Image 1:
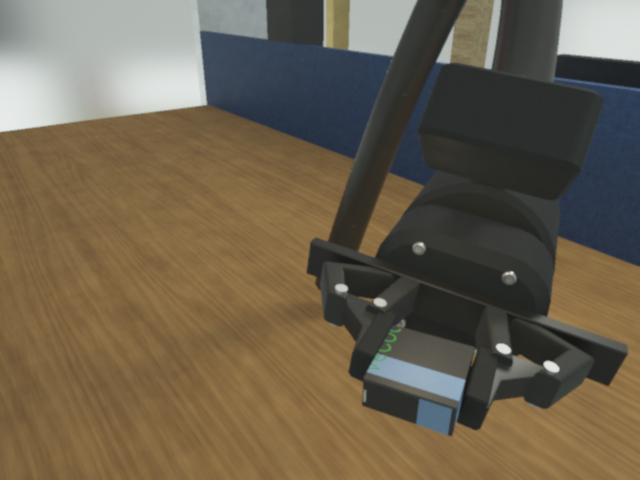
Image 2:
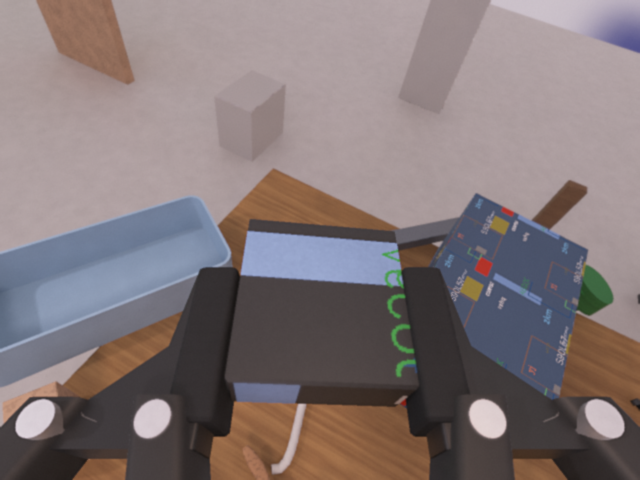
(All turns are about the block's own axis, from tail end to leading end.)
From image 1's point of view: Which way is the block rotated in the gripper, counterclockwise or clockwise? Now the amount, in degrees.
counterclockwise, 8 degrees

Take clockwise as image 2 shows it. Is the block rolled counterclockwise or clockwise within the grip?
clockwise

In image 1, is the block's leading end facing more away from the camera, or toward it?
toward

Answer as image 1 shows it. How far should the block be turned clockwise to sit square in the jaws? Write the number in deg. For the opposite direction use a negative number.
8

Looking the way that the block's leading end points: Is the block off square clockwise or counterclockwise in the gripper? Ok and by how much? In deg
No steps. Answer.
clockwise, 8 degrees
